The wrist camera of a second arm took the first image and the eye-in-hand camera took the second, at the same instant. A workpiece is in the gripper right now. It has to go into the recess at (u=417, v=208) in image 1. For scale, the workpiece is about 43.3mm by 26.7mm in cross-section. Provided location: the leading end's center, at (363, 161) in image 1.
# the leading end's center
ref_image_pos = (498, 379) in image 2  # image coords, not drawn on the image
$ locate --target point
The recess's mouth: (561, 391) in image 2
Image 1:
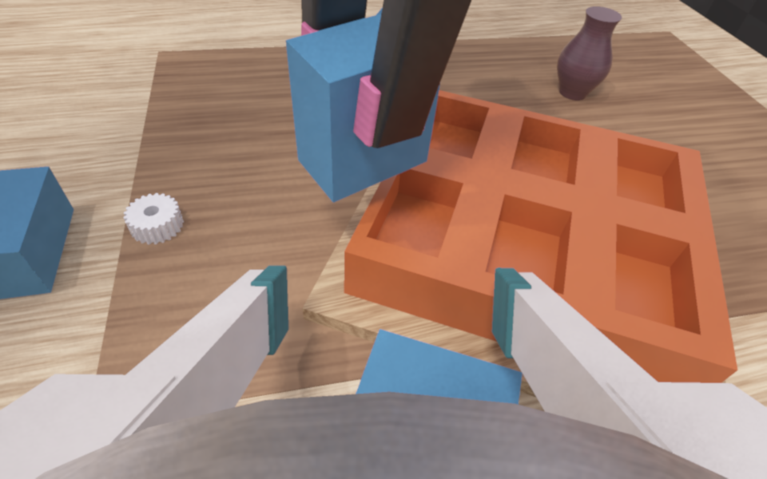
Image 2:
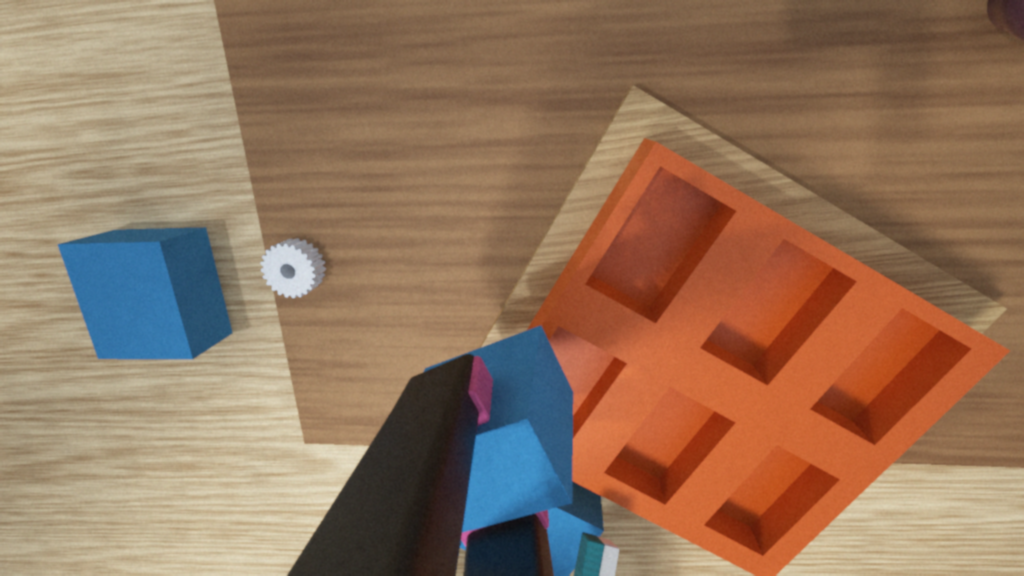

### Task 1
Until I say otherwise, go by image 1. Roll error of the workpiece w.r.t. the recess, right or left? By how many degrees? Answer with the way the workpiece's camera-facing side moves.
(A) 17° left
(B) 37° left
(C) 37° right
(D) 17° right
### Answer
B
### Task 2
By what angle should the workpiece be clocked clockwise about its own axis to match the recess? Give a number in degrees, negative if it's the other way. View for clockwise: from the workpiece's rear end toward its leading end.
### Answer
-37
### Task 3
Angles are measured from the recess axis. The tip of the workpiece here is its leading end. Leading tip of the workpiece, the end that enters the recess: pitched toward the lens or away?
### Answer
Away
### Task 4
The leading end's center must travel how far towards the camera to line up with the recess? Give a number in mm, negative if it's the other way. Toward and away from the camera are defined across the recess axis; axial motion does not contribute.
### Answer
7.2
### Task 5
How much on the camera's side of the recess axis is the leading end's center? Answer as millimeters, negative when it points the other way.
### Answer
-7.2
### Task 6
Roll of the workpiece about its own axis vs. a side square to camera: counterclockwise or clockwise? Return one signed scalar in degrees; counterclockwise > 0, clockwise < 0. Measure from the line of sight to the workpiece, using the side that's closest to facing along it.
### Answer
34
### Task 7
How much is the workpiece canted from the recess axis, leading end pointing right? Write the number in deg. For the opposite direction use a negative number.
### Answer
0
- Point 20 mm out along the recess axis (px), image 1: (424, 170)
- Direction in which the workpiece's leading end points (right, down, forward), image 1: [-0.06, 0.63, 0.78]
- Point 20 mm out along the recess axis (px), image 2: (560, 422)
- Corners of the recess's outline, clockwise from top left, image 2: (558, 325), (627, 363), (563, 452), (499, 418)
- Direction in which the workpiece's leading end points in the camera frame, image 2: [0.11, -0.38, 0.92]
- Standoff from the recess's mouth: 15.9 mm
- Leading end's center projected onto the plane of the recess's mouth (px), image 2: (504, 358)
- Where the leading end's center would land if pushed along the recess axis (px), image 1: (361, 190)
